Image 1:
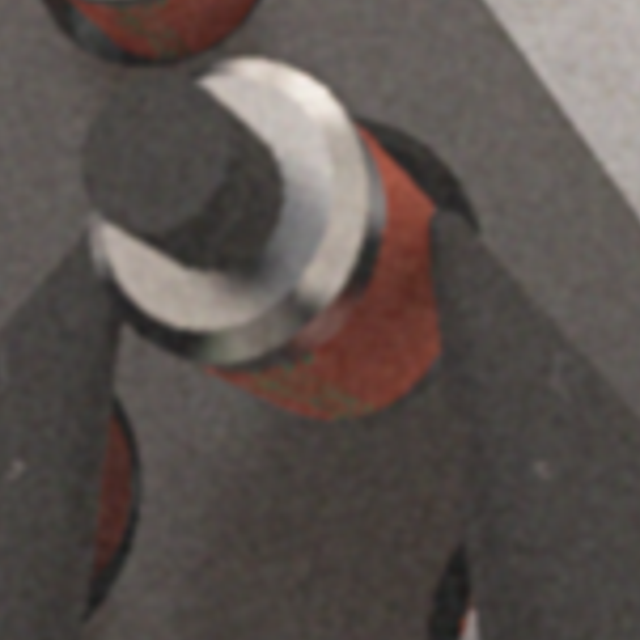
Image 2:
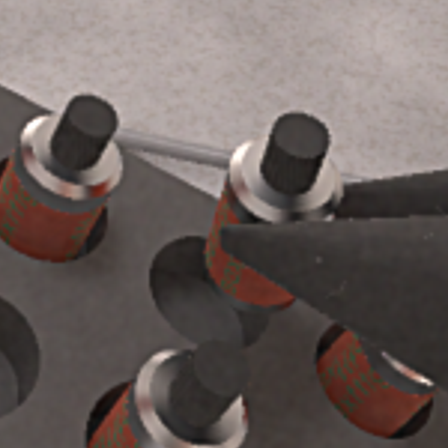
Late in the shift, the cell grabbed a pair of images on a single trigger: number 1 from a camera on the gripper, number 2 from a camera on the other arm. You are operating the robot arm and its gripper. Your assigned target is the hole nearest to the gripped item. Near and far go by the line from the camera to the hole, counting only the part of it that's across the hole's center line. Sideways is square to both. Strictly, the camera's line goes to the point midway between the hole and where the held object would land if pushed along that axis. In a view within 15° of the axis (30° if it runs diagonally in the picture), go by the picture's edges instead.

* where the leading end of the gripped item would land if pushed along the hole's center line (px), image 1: [363, 305]
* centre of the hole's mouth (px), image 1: [343, 259]
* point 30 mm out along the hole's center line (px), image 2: [266, 216]
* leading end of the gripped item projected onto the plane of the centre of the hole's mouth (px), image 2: [229, 303]

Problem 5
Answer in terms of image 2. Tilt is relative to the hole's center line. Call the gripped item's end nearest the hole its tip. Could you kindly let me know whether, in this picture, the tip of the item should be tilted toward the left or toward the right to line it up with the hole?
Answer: The tip should be tilted toward the left.
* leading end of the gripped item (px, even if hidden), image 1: [352, 295]
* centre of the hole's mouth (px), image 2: [210, 291]
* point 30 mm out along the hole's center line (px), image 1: [310, 225]
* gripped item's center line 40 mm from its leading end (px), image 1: [198, 183]
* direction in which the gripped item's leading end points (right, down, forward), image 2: [-0.15, 0.69, 0.71]
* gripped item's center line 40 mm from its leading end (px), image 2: [292, 161]

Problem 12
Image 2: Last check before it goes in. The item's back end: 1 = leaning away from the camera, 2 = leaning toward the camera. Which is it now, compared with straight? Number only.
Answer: 2

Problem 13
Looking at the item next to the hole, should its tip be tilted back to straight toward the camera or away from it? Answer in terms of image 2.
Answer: Its tip should be tilted back toward the camera.

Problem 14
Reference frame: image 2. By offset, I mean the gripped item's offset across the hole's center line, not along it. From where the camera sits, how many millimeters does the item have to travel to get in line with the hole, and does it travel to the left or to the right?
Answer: 5.0 mm, to the left

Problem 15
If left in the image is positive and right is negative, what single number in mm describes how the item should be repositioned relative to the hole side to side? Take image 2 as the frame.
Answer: +5.0 mm
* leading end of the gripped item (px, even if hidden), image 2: [253, 272]

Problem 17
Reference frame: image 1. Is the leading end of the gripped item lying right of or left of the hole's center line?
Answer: right

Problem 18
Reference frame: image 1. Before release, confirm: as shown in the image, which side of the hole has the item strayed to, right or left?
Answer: Right
